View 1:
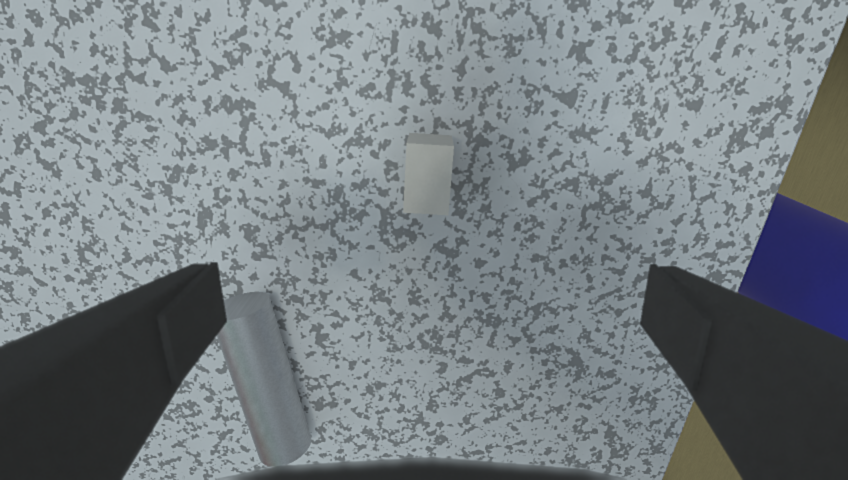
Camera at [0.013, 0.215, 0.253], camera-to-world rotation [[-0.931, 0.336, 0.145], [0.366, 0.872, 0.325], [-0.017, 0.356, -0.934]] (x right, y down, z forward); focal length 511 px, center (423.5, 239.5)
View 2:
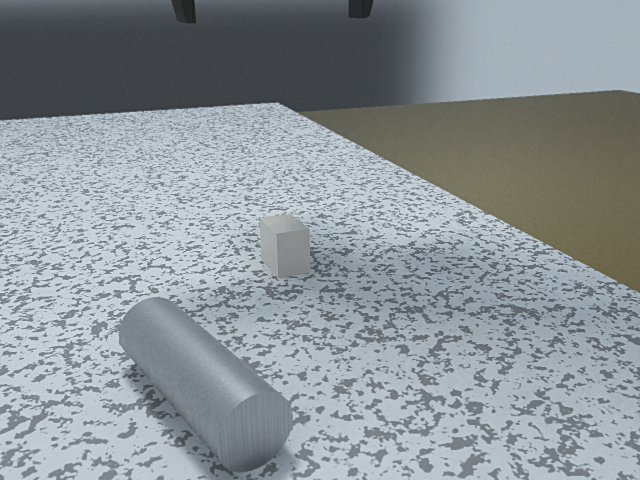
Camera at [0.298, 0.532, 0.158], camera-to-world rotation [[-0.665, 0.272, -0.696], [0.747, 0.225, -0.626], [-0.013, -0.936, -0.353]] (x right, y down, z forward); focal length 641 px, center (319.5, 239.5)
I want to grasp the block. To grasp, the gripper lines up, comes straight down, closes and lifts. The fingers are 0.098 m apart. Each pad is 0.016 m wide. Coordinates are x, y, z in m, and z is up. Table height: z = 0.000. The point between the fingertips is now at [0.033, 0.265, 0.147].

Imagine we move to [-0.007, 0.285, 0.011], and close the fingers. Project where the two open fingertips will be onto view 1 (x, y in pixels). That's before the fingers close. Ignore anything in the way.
[422, 173] and [626, 174]

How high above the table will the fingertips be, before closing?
0.011 m

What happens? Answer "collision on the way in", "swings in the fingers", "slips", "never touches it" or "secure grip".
collision on the way in

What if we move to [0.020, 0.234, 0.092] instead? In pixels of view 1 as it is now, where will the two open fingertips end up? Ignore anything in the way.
[277, 116] and [593, 116]

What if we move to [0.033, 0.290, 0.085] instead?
[321, 272] and [593, 274]
